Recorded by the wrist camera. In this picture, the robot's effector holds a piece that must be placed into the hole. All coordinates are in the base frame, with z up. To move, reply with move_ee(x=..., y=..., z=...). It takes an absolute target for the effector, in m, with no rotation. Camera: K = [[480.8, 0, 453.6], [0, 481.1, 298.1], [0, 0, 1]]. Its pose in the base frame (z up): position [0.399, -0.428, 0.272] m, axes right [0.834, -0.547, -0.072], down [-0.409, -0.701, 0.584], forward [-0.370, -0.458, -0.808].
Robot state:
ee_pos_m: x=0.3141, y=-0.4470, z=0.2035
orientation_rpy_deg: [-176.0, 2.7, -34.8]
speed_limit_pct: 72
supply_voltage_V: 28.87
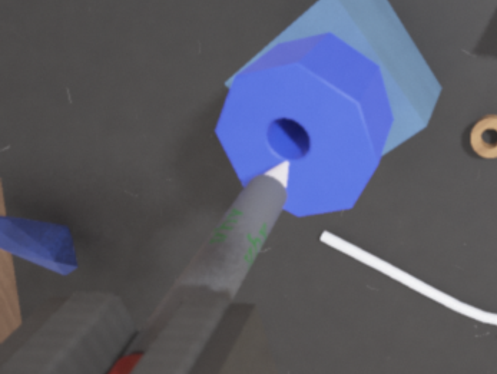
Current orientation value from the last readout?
[-176.0, 2.7, -34.8]

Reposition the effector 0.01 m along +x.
move_ee(x=0.3241, y=-0.4470, z=0.2035)

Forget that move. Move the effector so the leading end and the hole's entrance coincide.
move_ee(x=0.3182, y=-0.4418, z=0.2001)
